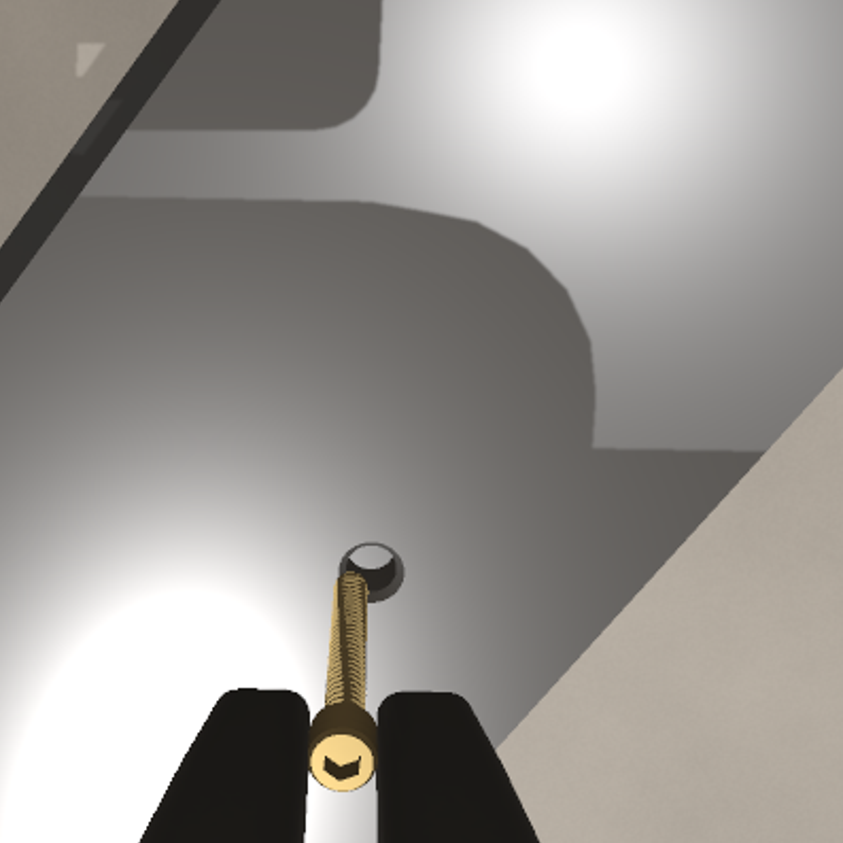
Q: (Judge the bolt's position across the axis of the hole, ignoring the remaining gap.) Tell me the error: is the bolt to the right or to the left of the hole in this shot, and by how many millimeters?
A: To the left, 2 millimeters
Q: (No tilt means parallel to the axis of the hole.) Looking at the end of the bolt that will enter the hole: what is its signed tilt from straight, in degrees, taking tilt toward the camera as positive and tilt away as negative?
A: -3°
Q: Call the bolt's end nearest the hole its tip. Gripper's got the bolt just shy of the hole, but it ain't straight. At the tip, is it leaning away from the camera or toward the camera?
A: Away
